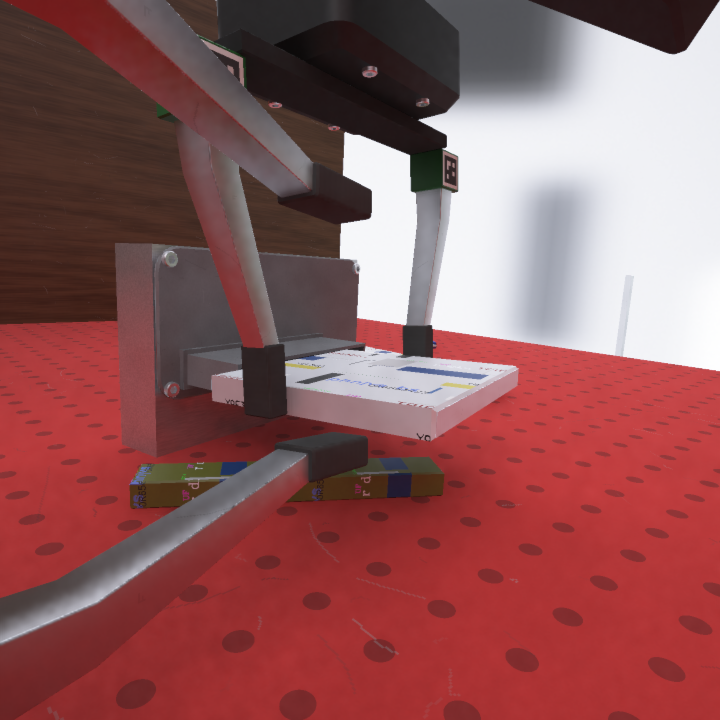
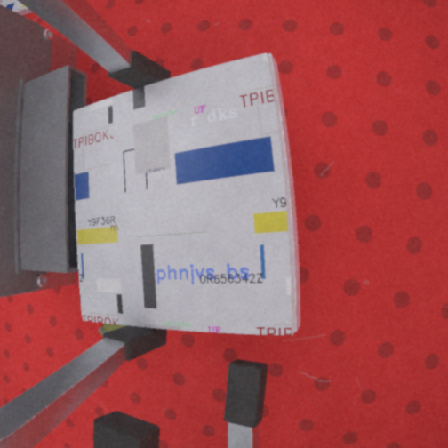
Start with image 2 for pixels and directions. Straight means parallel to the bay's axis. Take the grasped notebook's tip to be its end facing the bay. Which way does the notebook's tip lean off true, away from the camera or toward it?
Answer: Away
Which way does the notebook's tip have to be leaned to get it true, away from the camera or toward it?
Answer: Toward
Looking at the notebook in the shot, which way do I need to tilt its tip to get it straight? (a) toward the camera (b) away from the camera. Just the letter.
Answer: a
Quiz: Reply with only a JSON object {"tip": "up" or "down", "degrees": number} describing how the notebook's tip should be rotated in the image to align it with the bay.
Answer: {"tip": "up", "degrees": 2.8}
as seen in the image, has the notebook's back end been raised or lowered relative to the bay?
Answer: it's been raised.
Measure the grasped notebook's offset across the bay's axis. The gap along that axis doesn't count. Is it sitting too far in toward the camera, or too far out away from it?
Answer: Too far in toward the camera
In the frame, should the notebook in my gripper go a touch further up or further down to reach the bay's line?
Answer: up
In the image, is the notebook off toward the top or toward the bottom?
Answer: Bottom
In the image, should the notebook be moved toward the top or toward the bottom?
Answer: Top
